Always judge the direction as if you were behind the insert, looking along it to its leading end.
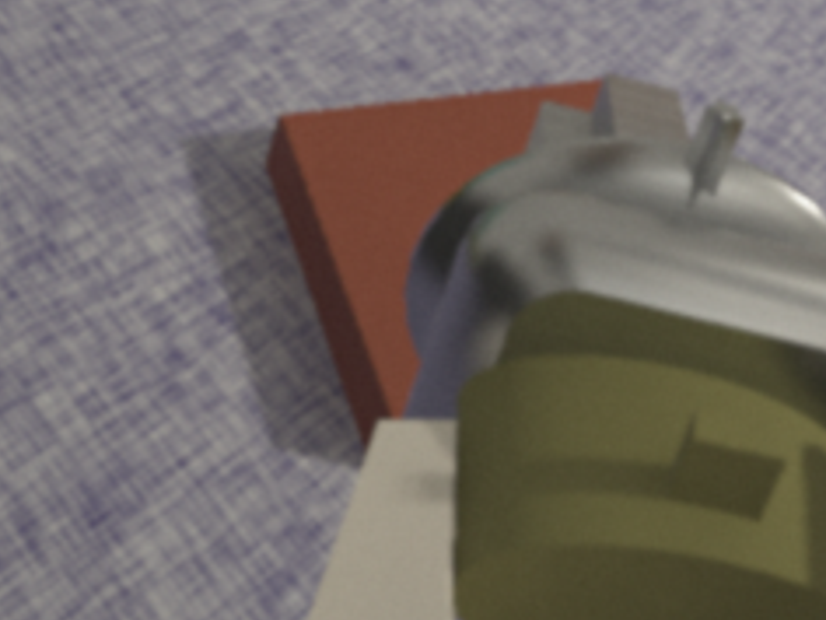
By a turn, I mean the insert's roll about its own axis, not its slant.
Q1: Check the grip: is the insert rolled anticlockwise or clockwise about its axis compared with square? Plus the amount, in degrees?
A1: Clockwise, 16°
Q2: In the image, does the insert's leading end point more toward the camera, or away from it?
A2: Away
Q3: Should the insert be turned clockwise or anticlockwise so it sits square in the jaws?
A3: Anticlockwise
